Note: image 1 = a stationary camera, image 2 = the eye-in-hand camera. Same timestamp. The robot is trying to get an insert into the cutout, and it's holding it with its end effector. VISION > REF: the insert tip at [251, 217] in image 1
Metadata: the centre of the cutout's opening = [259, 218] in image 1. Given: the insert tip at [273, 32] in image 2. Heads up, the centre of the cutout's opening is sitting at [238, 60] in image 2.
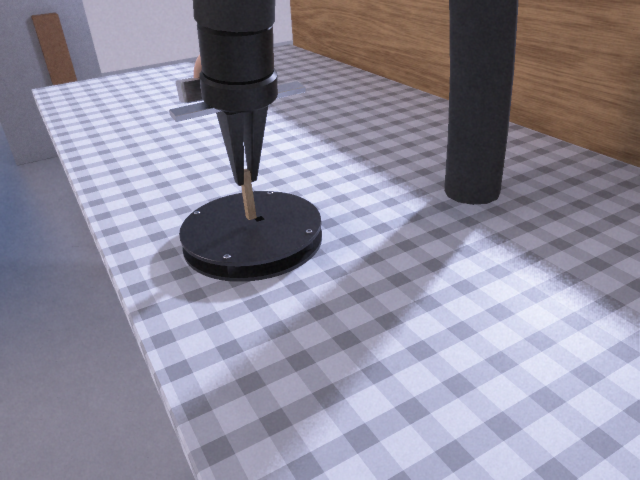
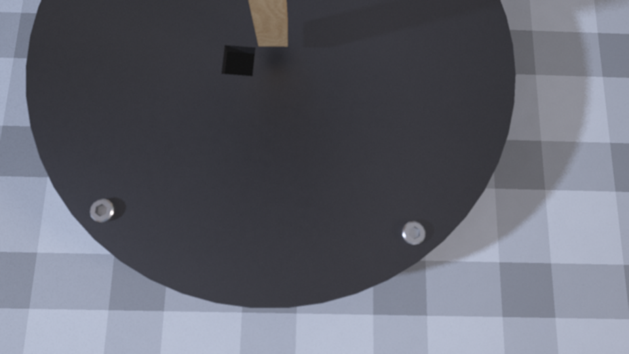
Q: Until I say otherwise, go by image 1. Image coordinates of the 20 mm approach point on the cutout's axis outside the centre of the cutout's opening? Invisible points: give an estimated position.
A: [257, 203]

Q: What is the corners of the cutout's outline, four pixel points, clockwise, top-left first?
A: [253, 218], [261, 215], [265, 219], [256, 221]

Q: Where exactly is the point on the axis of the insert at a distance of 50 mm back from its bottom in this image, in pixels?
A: [245, 175]

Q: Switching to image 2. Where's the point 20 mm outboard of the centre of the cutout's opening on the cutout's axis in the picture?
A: [227, 26]

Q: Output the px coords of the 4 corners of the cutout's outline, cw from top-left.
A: [224, 44], [255, 47], [252, 76], [221, 73]

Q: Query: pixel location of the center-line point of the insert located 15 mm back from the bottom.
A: [269, 4]

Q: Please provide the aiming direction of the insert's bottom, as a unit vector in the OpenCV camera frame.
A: [-0.03, 0.16, 0.99]

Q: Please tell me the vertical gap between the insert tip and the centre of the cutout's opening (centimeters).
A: 0.78 cm

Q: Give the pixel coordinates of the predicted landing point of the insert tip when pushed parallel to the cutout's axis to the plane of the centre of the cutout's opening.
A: [274, 45]

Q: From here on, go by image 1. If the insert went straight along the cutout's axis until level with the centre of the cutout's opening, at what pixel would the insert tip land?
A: [252, 223]

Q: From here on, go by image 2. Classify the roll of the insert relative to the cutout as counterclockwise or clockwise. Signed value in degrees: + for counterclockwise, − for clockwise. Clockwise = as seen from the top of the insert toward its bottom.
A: 5

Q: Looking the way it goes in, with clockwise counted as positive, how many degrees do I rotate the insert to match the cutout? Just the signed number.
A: +5

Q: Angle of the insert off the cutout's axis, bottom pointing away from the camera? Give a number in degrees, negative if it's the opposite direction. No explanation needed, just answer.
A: 1

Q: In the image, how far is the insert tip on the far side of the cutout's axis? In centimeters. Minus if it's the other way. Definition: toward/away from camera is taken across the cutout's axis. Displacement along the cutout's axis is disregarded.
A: 0.25

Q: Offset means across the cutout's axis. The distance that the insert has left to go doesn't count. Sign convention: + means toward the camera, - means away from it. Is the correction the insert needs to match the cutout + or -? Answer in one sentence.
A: The correction is +.

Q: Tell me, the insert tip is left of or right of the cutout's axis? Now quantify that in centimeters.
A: right, 1.24 cm

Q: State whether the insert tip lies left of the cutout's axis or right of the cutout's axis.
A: right

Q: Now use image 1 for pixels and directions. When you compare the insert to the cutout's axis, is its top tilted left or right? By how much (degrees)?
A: left, 1°
